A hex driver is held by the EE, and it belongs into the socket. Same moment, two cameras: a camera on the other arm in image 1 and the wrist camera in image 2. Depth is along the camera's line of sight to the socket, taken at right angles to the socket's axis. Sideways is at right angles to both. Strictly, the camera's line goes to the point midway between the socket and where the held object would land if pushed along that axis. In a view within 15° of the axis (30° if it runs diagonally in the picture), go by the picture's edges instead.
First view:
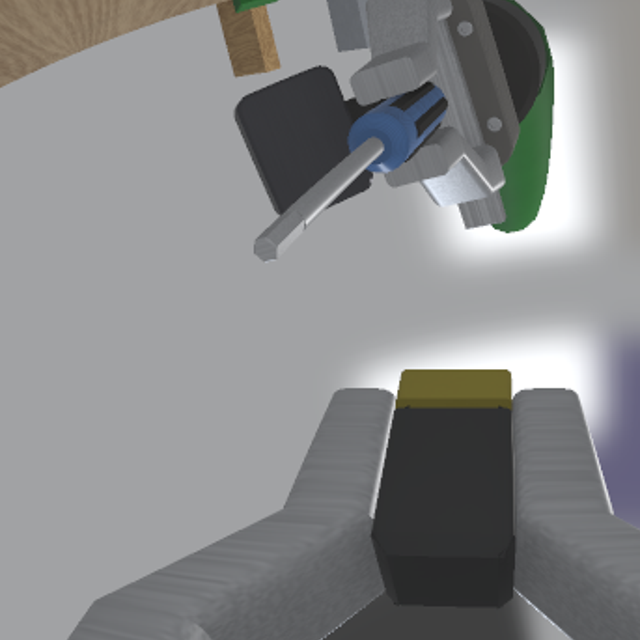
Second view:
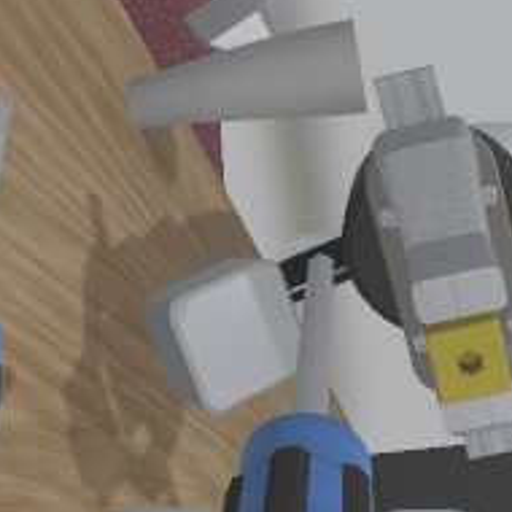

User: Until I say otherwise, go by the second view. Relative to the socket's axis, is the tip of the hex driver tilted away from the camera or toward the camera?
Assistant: Toward
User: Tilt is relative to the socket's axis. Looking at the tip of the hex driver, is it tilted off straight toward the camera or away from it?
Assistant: Toward
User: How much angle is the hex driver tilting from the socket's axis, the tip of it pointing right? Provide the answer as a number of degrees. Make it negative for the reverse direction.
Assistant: -2
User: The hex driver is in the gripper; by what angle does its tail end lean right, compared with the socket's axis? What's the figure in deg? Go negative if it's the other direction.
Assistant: 2
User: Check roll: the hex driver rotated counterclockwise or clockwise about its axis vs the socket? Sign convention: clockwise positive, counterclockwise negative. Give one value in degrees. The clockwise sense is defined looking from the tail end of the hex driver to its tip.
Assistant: 15
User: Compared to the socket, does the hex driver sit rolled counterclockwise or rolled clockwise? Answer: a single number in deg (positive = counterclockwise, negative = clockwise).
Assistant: -15
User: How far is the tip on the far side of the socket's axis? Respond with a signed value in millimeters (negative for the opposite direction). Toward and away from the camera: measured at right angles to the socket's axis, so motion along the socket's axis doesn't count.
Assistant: -22
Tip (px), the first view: (264, 250)
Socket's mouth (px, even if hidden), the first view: (458, 406)
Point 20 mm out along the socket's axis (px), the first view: (463, 326)
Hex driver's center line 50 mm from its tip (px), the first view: (371, 148)
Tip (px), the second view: (321, 265)
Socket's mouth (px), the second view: (469, 363)
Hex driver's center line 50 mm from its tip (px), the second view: (307, 442)
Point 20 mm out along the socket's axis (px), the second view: (478, 411)
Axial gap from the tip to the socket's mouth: 11 mm
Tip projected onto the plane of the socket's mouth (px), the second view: (326, 247)
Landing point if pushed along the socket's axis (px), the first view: (237, 289)
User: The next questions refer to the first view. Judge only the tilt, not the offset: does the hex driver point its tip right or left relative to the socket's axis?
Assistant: Left
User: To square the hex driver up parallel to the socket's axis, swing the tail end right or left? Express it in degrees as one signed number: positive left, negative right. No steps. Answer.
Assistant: 7
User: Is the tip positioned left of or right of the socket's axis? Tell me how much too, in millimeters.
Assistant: Left, 33 mm
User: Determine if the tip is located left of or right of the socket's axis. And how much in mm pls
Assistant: Left, 33 mm
